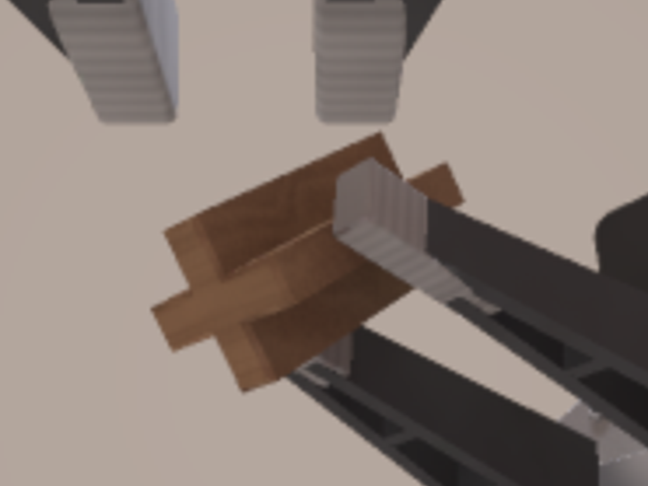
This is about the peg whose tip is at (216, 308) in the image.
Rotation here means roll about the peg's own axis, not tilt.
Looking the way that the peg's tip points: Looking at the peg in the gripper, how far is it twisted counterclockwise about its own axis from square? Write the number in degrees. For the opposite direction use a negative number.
4

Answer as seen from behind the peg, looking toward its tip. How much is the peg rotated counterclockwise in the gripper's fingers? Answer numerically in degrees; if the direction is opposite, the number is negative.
4

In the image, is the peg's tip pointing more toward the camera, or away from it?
Toward
